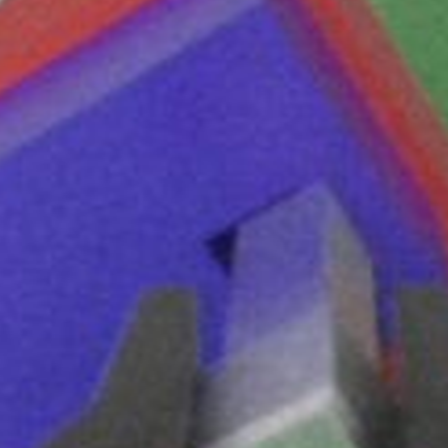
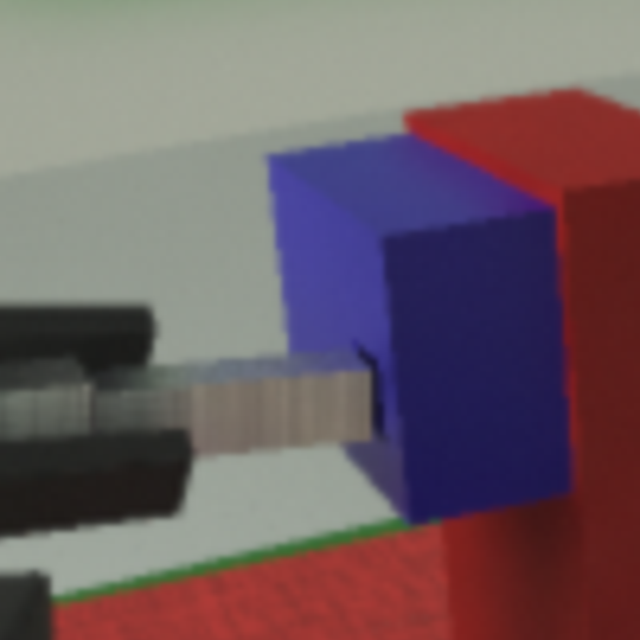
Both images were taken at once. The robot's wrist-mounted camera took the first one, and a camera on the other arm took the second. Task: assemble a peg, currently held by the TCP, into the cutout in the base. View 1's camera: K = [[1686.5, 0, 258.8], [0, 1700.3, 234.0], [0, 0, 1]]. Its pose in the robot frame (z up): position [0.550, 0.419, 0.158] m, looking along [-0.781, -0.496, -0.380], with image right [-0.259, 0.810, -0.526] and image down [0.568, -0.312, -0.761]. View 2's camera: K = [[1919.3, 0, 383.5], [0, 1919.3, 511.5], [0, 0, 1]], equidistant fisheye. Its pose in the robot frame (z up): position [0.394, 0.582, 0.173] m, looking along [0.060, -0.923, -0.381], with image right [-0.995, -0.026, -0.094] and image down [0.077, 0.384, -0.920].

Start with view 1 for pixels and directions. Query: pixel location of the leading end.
(305, 241)
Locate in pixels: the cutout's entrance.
(278, 259)
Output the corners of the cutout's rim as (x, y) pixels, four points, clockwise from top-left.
(204, 243), (296, 191), (351, 274), (260, 324)
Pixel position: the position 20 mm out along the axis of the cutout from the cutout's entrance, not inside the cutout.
(282, 354)
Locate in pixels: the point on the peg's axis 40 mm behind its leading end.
(300, 418)
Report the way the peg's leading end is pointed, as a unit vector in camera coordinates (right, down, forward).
[0.04, -0.36, 0.93]
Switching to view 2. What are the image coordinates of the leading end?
(360, 394)
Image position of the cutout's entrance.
(369, 391)
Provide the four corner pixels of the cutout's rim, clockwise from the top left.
(354, 341), (377, 363), (385, 442), (362, 418)
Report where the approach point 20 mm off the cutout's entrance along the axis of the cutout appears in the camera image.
(229, 418)
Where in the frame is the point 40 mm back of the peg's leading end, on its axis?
(69, 421)
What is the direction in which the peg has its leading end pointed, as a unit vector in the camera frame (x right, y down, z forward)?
[0.95, -0.10, 0.28]
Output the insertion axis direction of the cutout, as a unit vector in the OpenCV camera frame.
[0.95, -0.20, 0.24]
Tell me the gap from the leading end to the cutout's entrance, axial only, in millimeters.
2 mm
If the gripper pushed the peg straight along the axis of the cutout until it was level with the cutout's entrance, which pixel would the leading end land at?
(377, 391)
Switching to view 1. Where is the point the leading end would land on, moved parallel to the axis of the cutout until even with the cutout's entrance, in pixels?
(304, 231)
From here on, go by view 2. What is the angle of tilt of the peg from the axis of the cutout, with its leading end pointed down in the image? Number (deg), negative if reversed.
5
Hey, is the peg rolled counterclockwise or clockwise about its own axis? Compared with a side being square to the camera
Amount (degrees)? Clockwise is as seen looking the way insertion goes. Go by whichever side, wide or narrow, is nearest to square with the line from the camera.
Can't tell exactly from this view: probably between 30 deg clockwise and 11 deg counterclockwise. A closer look or another angle would help.
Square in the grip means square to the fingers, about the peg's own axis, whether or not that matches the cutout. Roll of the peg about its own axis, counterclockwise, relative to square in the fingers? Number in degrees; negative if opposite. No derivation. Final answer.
30
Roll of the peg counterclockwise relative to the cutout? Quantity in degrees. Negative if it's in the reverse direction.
-1
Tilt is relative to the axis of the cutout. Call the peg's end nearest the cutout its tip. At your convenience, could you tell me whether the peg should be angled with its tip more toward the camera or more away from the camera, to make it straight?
Toward
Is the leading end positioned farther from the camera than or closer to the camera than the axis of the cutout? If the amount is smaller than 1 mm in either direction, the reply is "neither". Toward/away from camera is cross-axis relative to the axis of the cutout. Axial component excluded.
closer
